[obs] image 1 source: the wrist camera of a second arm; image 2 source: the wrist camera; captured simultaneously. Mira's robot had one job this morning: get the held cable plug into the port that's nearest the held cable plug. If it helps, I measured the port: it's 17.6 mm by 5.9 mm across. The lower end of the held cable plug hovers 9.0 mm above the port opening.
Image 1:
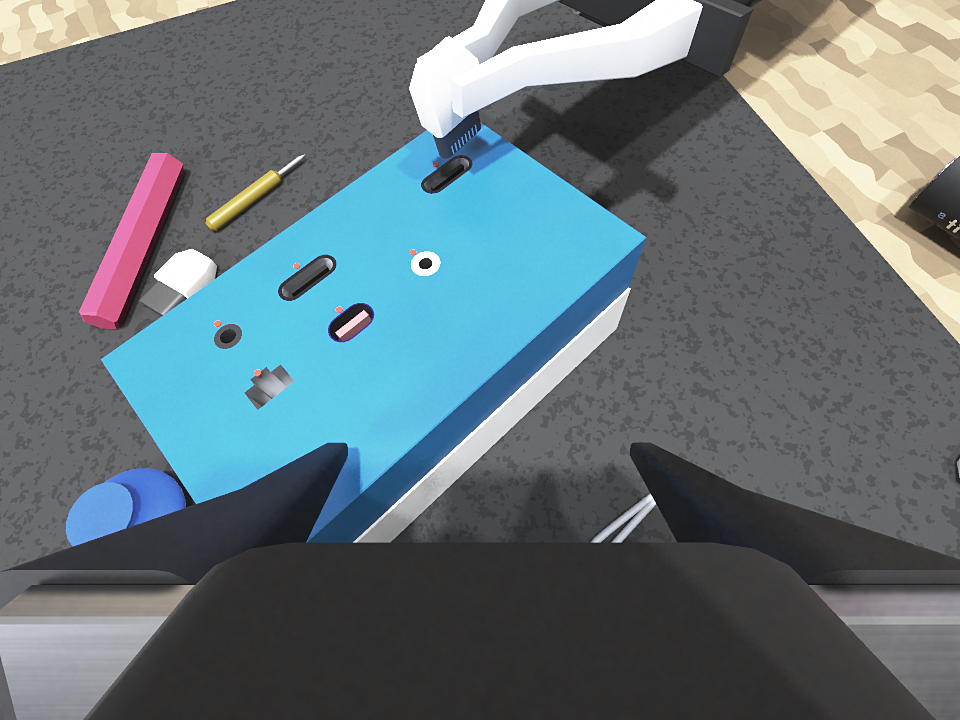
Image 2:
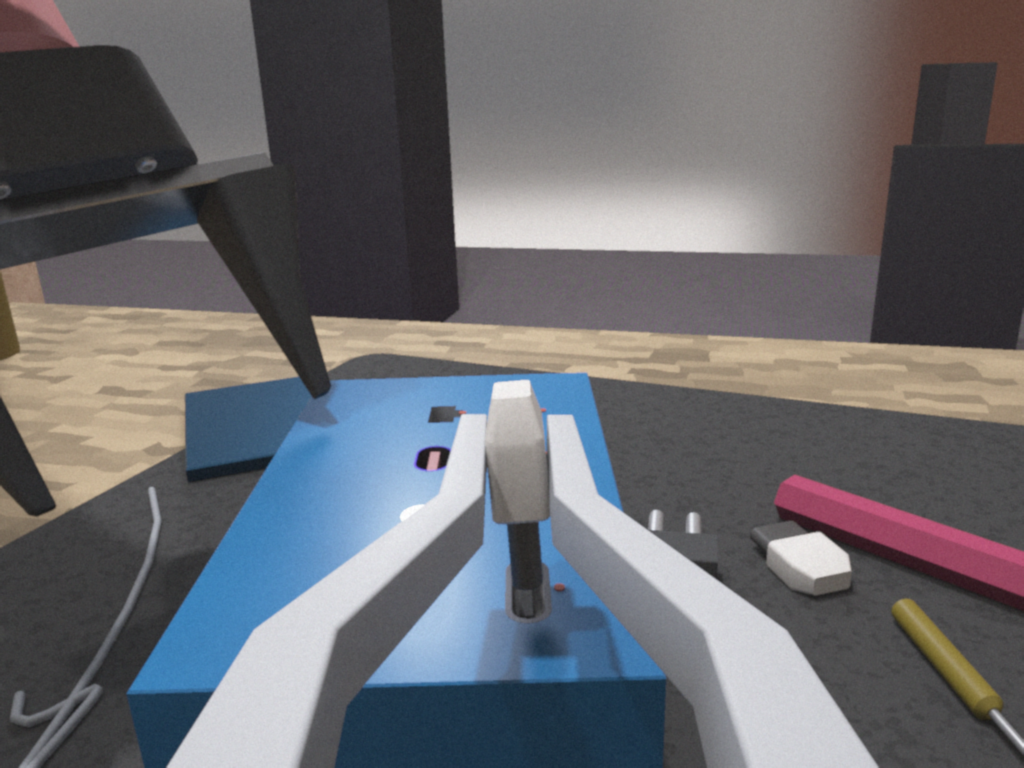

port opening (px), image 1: (446, 174)
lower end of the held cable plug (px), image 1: (460, 140)
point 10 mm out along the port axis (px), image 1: (442, 149)
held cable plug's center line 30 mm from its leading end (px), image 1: (439, 59)
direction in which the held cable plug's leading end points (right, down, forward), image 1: [0.14, 0.29, 0.95]
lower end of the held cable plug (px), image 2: (527, 568)
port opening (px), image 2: (527, 589)
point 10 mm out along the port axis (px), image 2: (526, 541)
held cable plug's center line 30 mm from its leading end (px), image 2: (512, 396)
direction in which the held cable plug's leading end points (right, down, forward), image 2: [0.09, 0.97, 0.21]
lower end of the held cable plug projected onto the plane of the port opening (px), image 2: (528, 613)
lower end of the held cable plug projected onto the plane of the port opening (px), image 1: (462, 162)
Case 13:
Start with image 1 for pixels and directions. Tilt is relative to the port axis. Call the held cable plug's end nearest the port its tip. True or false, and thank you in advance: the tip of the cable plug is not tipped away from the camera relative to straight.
False
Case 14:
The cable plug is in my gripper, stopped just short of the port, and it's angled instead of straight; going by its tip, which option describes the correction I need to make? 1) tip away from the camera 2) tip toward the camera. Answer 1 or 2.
2
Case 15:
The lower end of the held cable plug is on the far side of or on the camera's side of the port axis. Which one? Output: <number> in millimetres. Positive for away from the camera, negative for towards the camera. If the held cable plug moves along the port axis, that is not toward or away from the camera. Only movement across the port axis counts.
4.2
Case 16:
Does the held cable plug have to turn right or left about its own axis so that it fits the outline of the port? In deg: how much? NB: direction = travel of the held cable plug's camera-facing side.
0°
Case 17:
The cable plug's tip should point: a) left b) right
a
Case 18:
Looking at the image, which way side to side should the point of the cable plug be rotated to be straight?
Left
